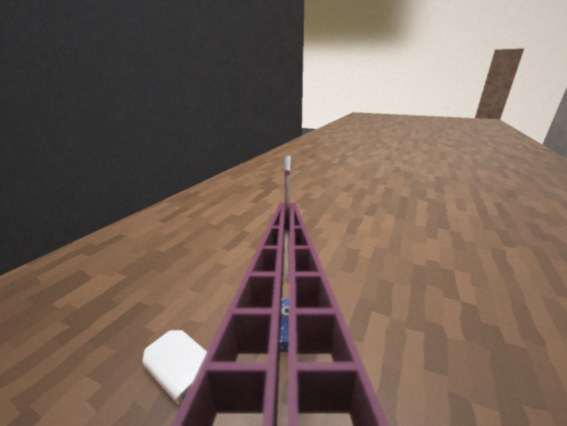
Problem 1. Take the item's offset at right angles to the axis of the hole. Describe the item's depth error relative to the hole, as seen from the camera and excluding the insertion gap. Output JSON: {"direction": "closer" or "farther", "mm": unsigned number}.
{"direction": "farther", "mm": 3.7}
